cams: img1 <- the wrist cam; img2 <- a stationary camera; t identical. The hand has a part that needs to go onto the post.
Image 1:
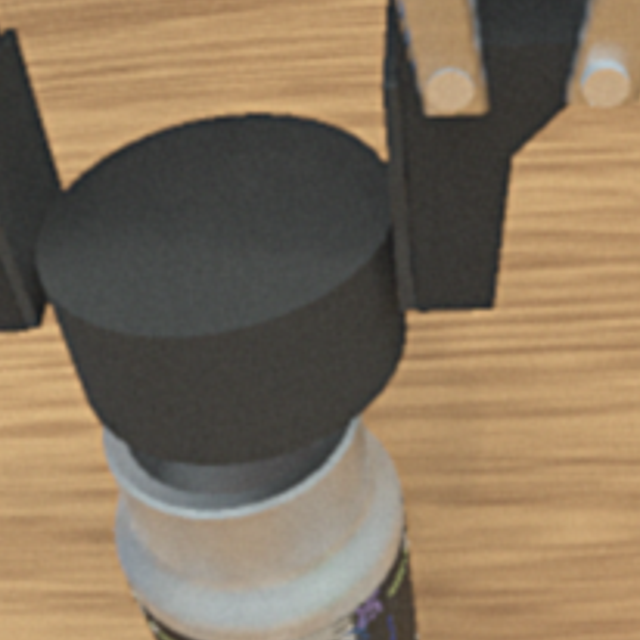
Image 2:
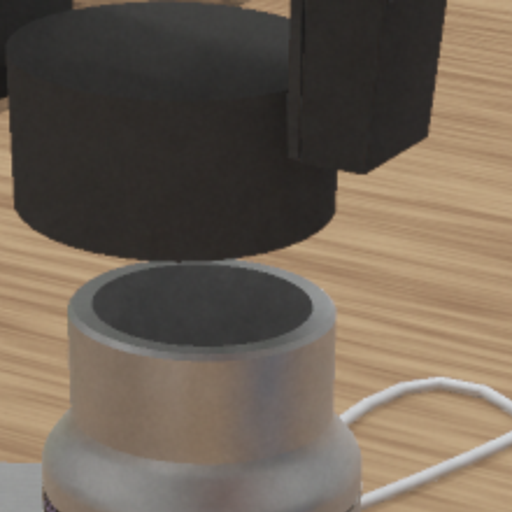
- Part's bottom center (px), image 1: (241, 339)
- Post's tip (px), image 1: (228, 408)
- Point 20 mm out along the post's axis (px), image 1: (201, 305)
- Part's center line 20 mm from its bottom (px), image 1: (214, 220)
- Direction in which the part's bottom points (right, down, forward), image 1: [0.03, 0.67, 0.74]
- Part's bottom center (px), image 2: (176, 202)
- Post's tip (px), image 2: (202, 303)
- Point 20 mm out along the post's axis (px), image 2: (202, 165)
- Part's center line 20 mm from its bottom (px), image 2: (174, 59)
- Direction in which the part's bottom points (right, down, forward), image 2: [-0.05, 0.84, 0.54]
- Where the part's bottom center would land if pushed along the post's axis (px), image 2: (176, 296)
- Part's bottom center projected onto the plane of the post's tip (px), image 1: (258, 408)
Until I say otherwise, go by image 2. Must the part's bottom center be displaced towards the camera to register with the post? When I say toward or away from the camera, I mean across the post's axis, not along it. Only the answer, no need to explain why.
Yes
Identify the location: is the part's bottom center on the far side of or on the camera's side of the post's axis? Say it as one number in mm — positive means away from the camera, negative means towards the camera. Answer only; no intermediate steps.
+2.4
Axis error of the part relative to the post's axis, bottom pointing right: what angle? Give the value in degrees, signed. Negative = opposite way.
0
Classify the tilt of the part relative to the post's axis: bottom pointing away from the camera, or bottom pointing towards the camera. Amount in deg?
Away, 1°
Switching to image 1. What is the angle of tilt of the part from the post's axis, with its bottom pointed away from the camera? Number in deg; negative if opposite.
-1
